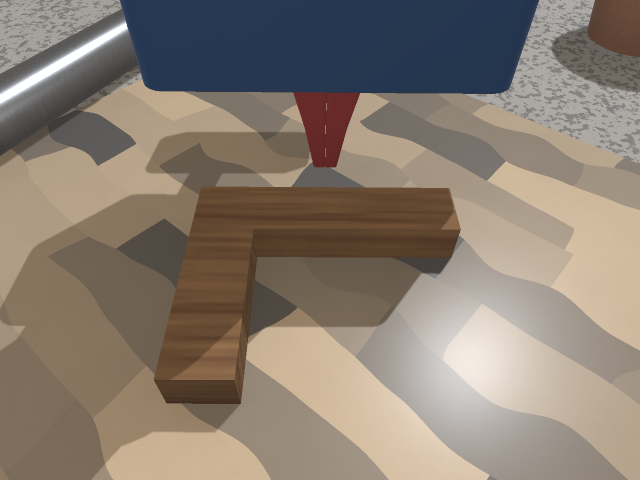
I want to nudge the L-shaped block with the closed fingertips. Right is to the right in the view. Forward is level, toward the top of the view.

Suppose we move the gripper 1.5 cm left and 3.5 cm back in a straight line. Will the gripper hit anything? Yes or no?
Yes
